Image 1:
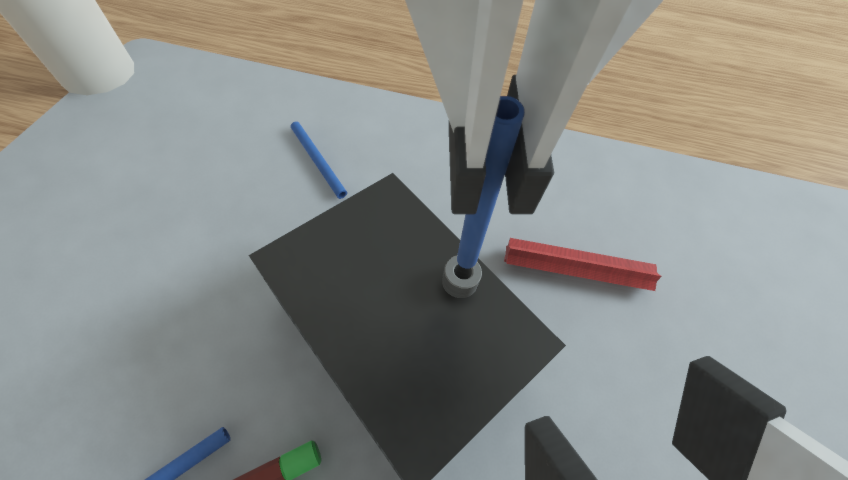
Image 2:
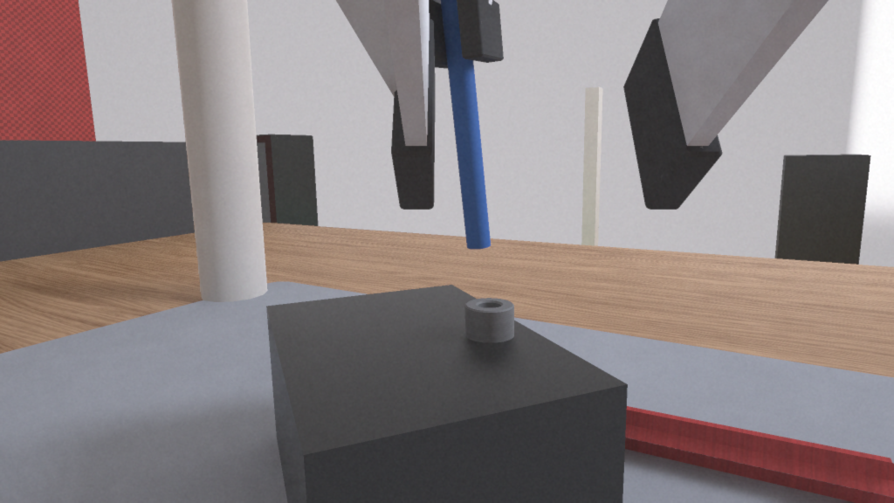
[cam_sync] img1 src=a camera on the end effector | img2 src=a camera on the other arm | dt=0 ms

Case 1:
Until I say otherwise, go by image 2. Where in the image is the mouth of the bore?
(489, 304)
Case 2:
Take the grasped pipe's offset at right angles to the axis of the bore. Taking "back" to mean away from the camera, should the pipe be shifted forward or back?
back
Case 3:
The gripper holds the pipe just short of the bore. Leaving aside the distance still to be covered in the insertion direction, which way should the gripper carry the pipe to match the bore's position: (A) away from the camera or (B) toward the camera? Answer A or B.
A
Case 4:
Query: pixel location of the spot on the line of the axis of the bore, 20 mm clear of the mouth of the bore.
(489, 235)
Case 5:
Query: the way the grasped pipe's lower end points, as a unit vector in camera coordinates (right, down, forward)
[0.11, 0.96, 0.25]
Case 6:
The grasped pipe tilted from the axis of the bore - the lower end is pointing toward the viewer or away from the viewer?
away
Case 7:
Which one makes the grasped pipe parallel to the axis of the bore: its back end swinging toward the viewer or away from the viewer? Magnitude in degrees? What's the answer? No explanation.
5° away
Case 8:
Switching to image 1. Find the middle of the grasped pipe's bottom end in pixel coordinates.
(466, 259)
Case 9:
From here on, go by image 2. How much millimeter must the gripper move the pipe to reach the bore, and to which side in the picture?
2.9 mm to the right
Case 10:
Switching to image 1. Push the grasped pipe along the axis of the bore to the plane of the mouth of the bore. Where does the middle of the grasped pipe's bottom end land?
(459, 282)
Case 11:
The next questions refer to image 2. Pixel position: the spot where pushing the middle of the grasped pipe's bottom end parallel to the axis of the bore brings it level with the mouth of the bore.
(479, 308)
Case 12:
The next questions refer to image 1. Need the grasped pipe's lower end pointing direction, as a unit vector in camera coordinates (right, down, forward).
[0.00, 0.43, 0.90]
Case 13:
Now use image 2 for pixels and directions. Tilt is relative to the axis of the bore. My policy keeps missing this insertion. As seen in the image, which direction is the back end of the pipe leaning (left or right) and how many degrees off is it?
Left, 5 degrees
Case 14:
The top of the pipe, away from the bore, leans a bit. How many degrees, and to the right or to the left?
5° to the left
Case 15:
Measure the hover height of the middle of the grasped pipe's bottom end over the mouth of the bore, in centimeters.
1.77
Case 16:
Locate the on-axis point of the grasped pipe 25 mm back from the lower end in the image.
(469, 154)
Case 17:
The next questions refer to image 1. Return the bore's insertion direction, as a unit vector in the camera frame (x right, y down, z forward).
[-0.06, 0.52, 0.85]
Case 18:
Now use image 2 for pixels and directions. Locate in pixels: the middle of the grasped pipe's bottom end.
(478, 246)
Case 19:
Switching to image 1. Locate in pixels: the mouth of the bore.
(463, 270)
